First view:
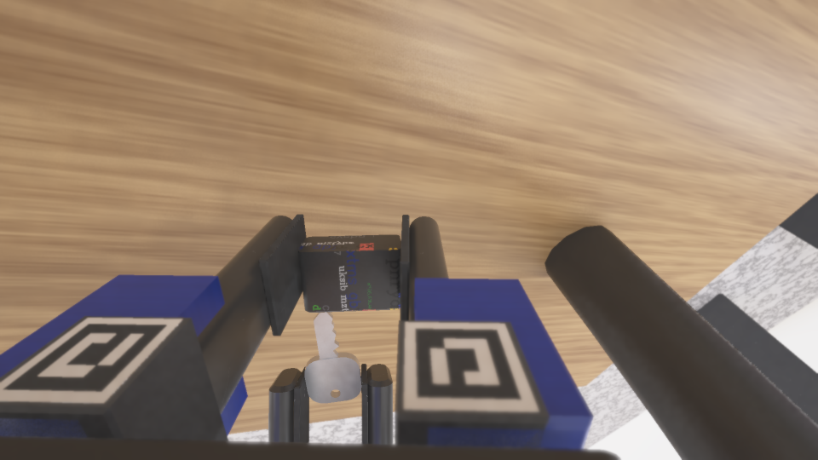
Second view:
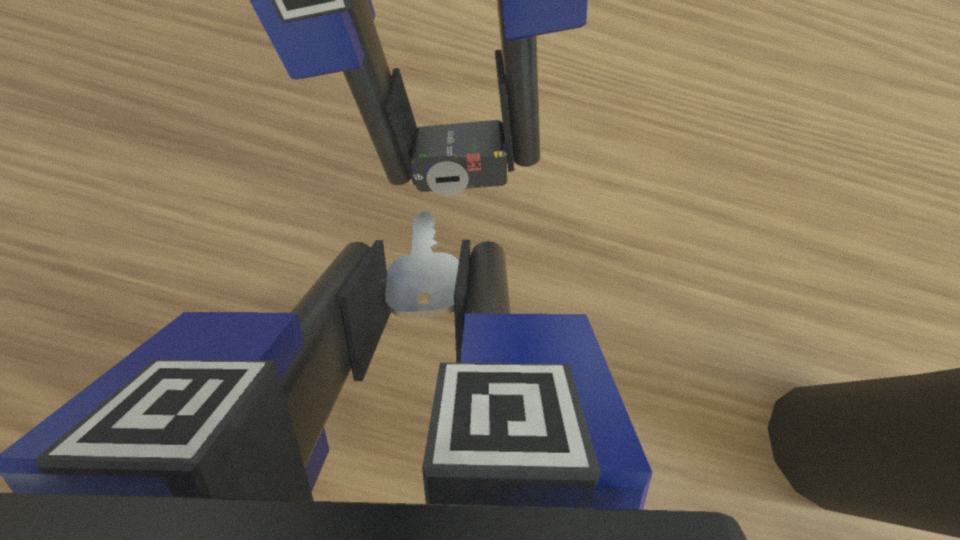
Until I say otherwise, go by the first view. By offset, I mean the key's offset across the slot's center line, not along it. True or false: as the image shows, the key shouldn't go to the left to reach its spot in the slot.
True
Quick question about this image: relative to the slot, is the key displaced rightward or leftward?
It's displaced leftward.
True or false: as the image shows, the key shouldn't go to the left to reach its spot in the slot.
True
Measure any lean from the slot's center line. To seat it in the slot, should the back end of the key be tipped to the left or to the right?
left
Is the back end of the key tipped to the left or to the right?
right
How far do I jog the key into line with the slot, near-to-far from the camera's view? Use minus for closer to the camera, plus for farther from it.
-8 mm
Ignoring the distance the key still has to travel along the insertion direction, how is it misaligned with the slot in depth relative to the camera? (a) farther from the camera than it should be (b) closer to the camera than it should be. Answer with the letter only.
a
